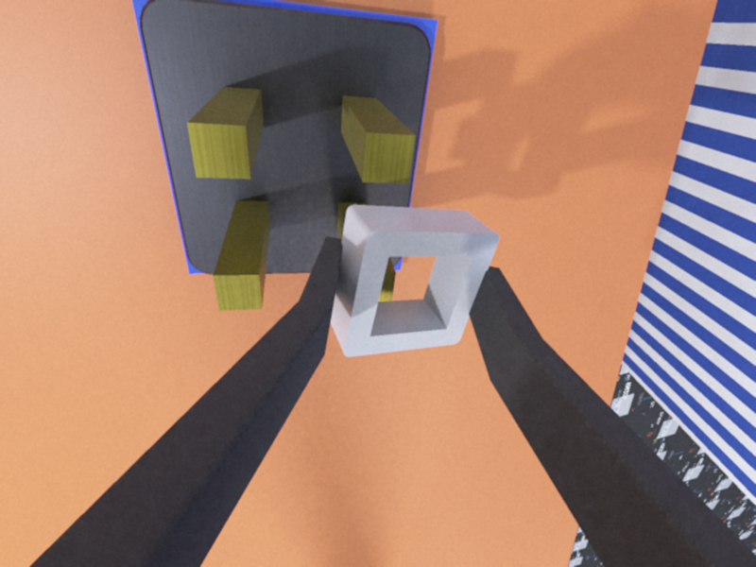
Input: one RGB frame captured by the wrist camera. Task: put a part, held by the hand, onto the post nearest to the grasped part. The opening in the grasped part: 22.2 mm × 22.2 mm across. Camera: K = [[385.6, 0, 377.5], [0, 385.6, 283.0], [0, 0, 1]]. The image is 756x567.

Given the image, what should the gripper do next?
Tilt the part's rear end 10° left and 4° toward the camera, pivoting on its leading end. Turn it 6° counterclockwise, as seen from its rear end. Shift the part 8 mm left and 8 mm away from the camera. Then push it straight on.
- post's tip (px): [374, 289]
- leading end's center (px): [397, 267]
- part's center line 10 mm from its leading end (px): [413, 287]
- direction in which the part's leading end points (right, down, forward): [-0.36, -0.54, 0.76]
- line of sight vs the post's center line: 37°
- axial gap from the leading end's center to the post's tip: 5 mm
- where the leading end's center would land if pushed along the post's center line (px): [393, 257]
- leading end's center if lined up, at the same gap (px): [377, 300]
